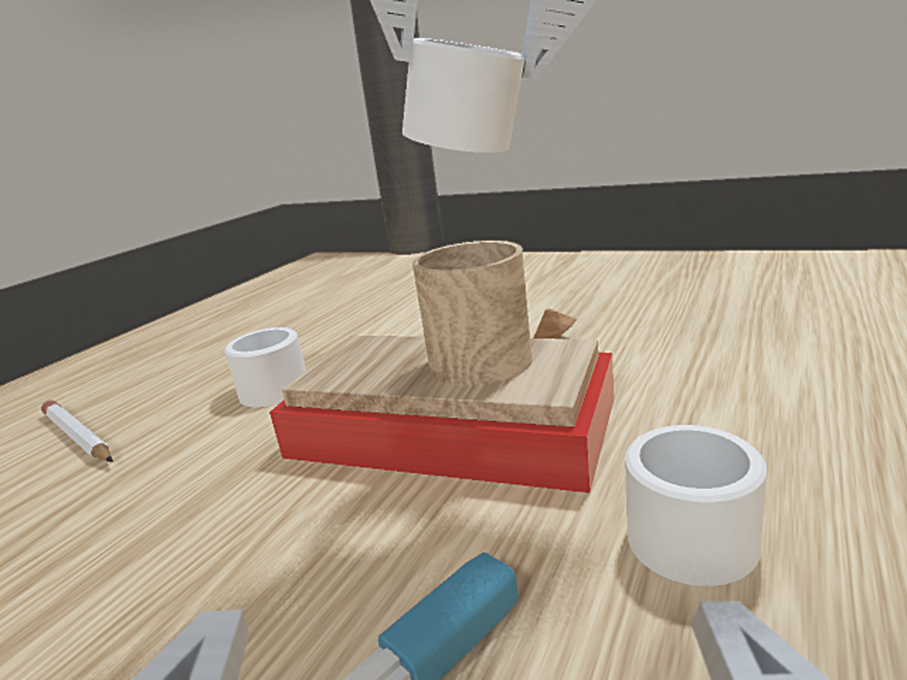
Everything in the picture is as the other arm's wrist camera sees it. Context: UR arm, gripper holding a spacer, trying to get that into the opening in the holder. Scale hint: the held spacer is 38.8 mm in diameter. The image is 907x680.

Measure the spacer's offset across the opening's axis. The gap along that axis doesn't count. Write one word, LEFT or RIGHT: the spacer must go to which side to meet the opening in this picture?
LEFT

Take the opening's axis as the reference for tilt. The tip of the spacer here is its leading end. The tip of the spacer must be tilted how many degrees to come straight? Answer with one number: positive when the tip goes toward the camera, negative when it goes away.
+6.5°

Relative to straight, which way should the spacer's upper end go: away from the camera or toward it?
Its upper end should go away from the camera.

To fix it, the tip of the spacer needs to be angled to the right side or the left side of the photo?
It needs to be angled to the right side.
